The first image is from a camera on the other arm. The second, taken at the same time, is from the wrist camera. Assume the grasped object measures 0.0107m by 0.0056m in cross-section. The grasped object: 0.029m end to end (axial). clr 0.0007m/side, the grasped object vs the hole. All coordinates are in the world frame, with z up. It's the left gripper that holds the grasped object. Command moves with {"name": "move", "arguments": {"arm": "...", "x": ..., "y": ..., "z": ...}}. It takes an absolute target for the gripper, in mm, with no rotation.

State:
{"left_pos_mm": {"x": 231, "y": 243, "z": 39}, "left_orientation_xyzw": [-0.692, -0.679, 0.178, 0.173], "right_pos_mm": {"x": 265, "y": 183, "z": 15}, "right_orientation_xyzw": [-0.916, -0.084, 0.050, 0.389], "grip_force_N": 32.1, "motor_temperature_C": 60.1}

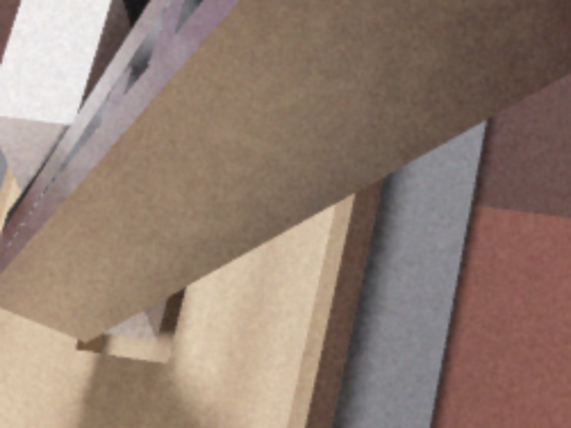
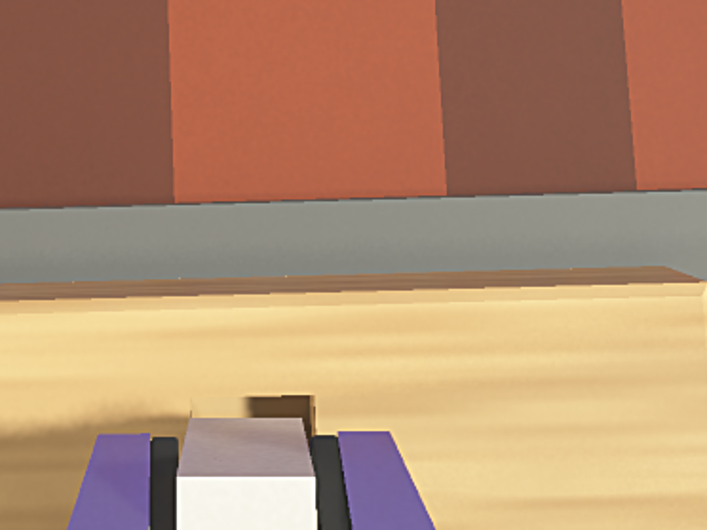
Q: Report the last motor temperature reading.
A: 60.1 C
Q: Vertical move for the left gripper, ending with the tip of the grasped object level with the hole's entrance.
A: {"name": "move", "arguments": {"arm": "left", "x": 231, "y": 243, "z": 35}}
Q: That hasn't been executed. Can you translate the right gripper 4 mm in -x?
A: {"name": "move", "arguments": {"arm": "right", "x": 261, "y": 183, "z": 15}}
